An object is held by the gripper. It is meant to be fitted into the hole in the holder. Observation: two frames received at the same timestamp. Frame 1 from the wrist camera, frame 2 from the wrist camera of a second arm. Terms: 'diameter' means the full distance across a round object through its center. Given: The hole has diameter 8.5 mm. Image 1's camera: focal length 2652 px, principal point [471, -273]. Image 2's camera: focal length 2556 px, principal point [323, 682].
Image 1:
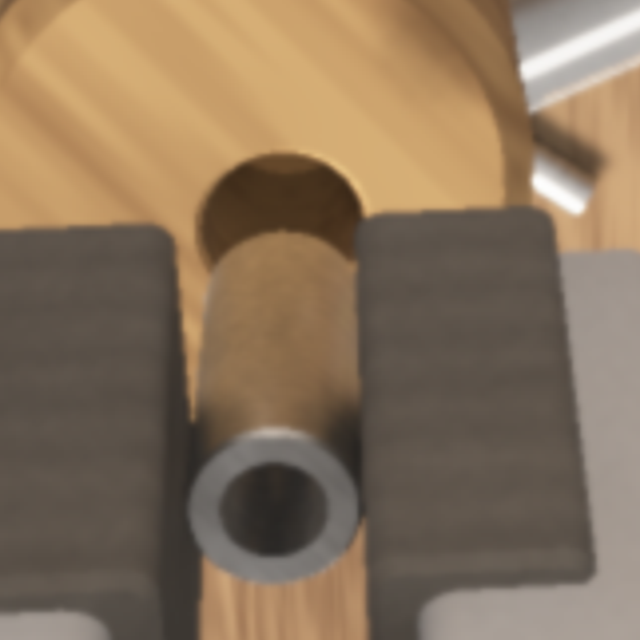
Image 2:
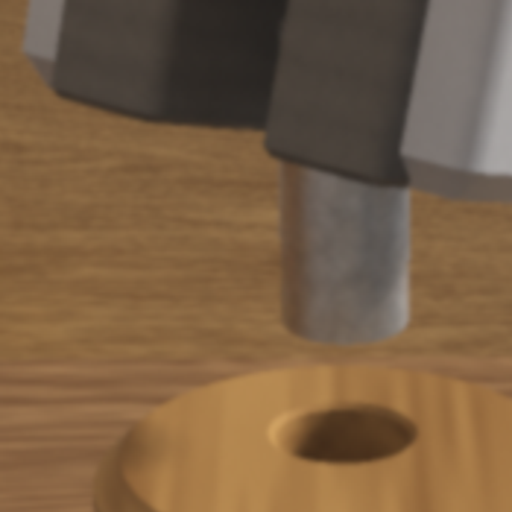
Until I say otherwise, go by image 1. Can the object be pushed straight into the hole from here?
Yes. It's lined up and straight, so guide it straight in.
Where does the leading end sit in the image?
[283, 301]
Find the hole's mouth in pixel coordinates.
[283, 229]
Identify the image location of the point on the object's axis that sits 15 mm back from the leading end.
[275, 469]
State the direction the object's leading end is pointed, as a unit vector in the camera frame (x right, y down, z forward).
[-0.05, -0.28, 0.96]
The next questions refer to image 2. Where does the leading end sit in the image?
[344, 319]
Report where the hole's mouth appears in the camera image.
[342, 432]
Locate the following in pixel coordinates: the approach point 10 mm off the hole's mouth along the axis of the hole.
[343, 279]
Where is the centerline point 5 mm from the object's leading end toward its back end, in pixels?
[344, 241]
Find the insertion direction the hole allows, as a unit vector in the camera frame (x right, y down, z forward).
[0.00, 0.87, 0.50]
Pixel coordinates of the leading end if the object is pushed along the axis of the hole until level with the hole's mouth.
[343, 430]
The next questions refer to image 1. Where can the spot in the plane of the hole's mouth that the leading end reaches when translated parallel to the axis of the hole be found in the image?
[285, 231]
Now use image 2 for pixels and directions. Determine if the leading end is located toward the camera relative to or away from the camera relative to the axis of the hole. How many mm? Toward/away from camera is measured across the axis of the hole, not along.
0 mm
